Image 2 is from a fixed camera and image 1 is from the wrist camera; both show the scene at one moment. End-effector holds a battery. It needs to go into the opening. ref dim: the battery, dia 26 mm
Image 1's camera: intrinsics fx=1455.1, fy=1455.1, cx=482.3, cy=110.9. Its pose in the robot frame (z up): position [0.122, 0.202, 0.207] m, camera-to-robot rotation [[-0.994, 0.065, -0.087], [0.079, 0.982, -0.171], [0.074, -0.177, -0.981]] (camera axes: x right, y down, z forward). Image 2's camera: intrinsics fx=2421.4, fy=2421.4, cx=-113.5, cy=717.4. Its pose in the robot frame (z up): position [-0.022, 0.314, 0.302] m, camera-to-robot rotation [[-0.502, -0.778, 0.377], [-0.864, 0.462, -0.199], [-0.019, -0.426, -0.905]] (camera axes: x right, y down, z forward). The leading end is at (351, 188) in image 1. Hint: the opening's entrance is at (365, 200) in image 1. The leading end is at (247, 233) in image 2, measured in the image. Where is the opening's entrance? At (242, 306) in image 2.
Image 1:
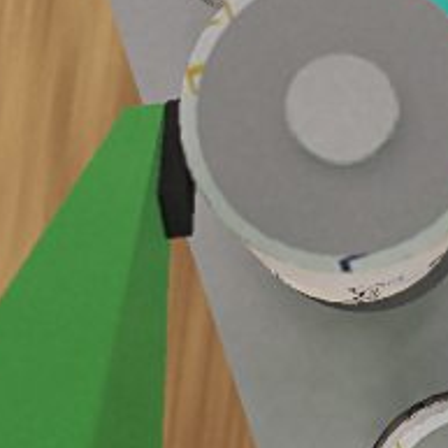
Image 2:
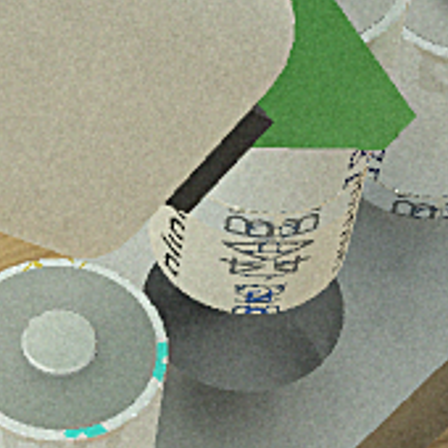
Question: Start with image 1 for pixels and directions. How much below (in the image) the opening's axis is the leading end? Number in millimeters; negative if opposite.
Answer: 0.3
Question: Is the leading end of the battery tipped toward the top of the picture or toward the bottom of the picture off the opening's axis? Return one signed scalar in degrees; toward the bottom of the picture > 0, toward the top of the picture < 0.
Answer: 0
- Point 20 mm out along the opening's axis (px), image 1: (364, 179)
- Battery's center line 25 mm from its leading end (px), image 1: (347, 156)
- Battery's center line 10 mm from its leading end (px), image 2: (257, 185)
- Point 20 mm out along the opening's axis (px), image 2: (260, 216)
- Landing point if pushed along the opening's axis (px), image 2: (235, 298)
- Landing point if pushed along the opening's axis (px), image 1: (353, 203)
